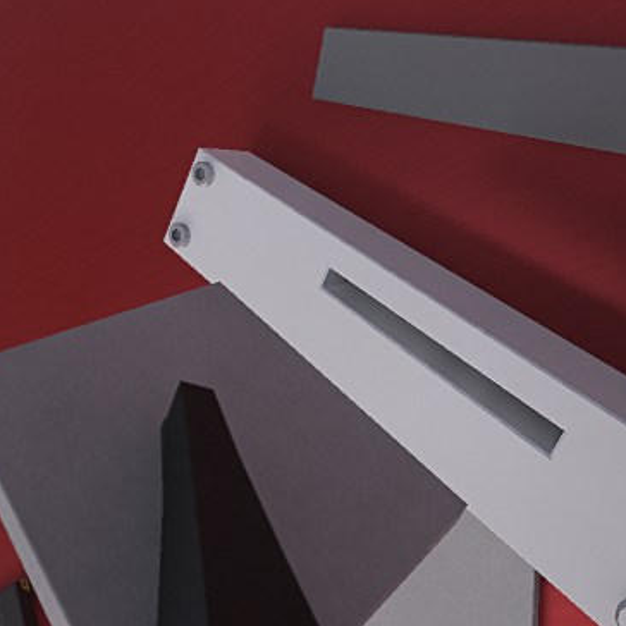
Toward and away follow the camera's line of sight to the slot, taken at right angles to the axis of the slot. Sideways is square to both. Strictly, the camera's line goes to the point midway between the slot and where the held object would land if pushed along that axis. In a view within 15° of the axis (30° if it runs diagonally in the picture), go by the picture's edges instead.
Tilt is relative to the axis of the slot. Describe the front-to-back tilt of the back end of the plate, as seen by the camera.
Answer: Leaning away from the camera
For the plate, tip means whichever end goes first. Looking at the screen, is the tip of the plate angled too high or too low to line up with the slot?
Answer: Too high
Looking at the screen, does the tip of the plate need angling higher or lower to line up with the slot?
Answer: Lower
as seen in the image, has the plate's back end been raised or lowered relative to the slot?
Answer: it's been lowered.
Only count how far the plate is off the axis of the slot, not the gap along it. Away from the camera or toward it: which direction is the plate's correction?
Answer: Away from the camera.
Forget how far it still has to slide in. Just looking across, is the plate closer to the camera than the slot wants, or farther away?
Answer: closer
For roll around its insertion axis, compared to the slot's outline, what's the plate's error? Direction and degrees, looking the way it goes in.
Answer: Clockwise 3°
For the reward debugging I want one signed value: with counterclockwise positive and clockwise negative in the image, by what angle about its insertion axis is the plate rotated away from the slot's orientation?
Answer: -3°
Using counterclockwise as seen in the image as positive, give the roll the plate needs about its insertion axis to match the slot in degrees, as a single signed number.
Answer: 3
